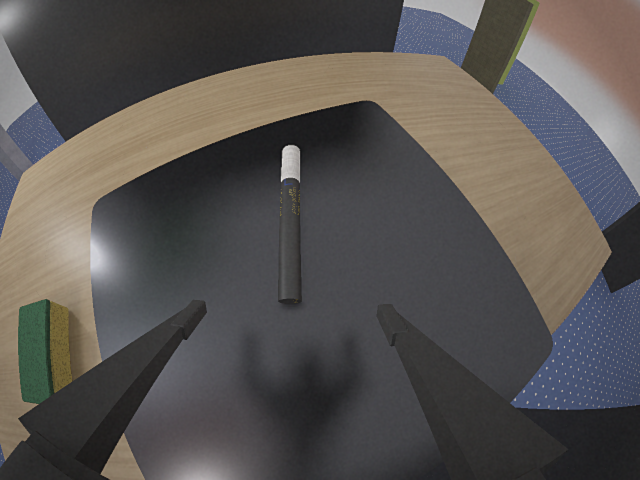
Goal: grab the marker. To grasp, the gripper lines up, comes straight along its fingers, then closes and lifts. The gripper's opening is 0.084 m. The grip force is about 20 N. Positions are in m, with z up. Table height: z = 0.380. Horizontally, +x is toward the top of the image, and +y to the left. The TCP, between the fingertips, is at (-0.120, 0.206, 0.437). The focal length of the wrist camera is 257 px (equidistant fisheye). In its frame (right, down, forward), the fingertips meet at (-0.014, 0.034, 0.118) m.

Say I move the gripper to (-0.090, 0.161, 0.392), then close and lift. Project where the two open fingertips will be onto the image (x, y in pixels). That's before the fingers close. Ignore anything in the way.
(299, 280) and (417, 279)

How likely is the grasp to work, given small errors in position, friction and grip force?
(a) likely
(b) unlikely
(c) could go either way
b
